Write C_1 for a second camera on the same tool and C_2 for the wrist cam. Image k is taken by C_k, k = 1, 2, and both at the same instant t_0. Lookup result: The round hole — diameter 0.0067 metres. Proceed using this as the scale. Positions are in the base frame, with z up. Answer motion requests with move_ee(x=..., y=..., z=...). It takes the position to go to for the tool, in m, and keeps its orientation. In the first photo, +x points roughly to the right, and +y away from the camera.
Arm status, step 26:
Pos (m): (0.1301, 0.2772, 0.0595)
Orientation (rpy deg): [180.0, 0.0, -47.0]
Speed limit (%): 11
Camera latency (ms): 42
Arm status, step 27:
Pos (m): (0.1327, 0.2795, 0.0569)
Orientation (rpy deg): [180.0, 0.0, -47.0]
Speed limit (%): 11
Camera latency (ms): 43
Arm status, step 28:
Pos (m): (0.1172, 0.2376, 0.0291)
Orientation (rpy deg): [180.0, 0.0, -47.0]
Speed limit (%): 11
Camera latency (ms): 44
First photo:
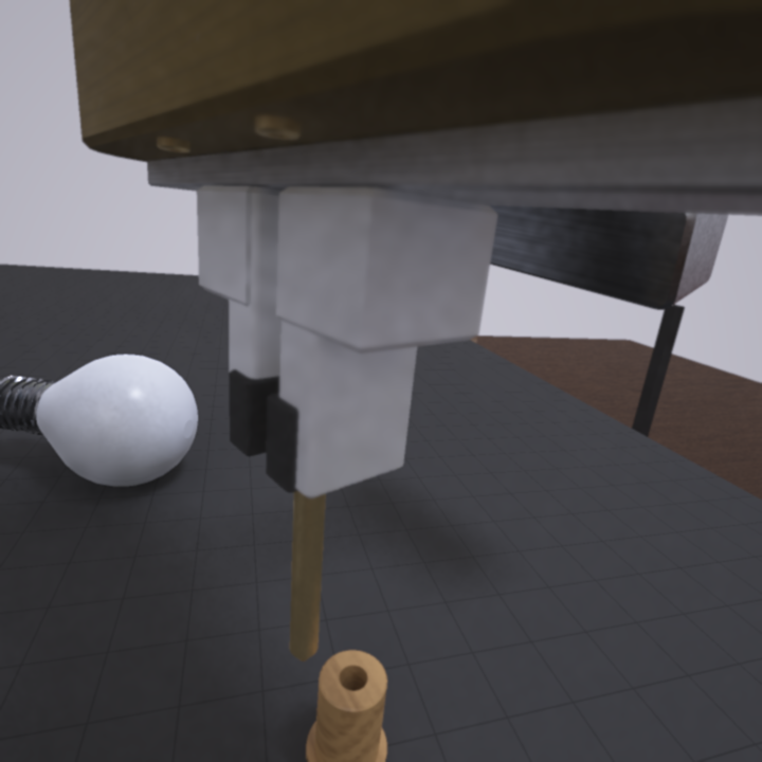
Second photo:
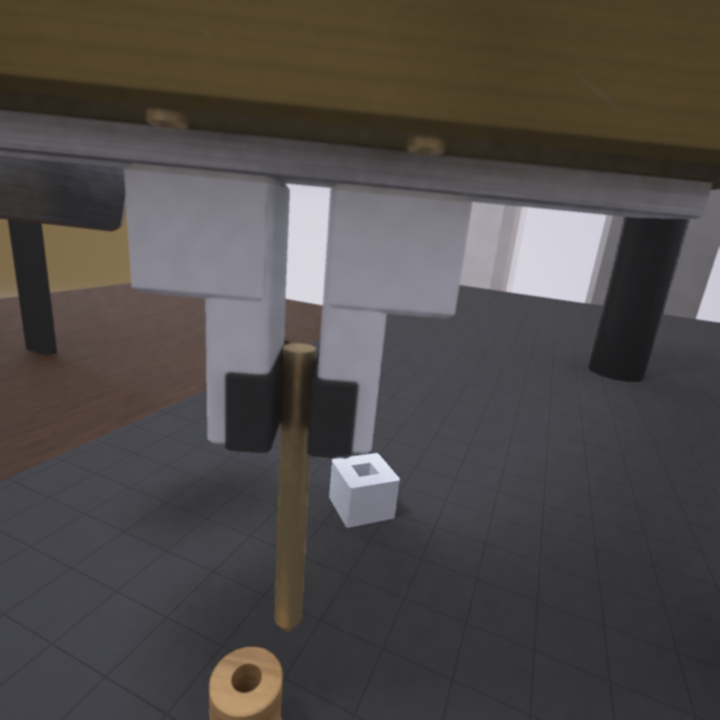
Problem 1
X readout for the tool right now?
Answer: 0.1172
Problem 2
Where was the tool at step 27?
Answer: (0.1327, 0.2795, 0.0569)
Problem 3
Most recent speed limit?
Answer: 11%
